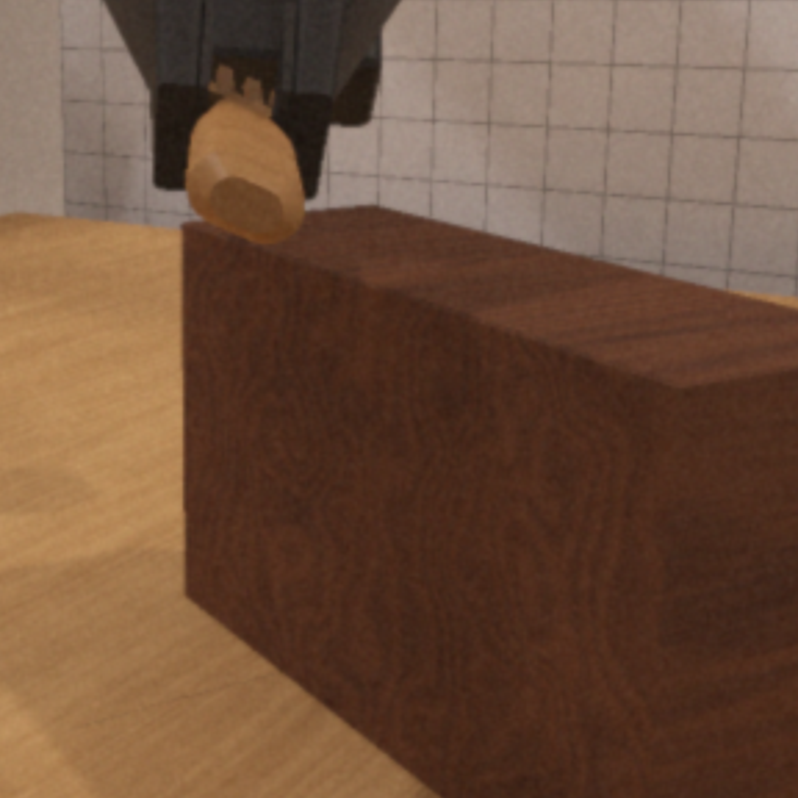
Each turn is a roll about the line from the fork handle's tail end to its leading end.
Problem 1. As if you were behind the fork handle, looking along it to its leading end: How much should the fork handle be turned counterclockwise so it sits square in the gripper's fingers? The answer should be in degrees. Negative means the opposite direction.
-19.9
